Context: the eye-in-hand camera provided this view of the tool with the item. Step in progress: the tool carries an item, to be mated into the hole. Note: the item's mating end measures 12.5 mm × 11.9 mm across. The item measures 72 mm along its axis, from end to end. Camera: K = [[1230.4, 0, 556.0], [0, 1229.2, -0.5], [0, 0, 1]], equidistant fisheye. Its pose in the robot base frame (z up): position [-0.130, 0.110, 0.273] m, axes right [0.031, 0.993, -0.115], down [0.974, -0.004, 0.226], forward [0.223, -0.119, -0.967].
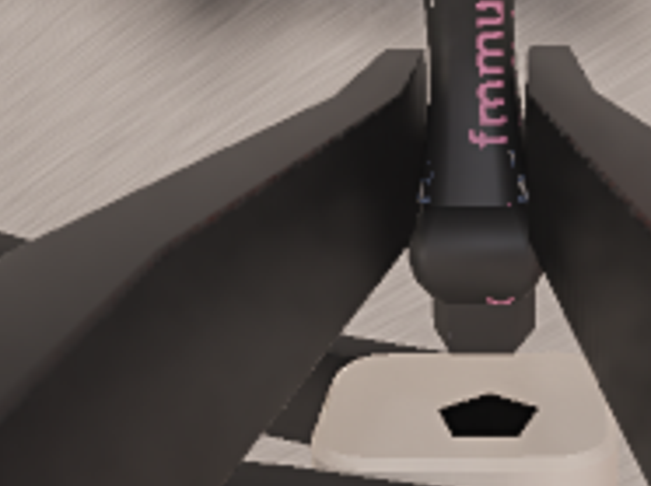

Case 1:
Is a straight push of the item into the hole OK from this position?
Yes. It's lined up and straight, so push it straight in.

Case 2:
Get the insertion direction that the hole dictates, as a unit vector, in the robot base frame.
[1.00, 0.00, 0.09]

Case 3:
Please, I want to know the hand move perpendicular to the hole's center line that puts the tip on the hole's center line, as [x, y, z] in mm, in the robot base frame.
[0.0, 0.0, 0.0]

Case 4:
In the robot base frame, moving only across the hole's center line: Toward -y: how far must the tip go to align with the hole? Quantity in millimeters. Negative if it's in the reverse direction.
0.0
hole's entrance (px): (487, 416)
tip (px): (484, 337)
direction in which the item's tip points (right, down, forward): [0.02, 0.99, 0.14]
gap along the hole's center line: 10.8 mm
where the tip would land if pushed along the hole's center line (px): (487, 416)
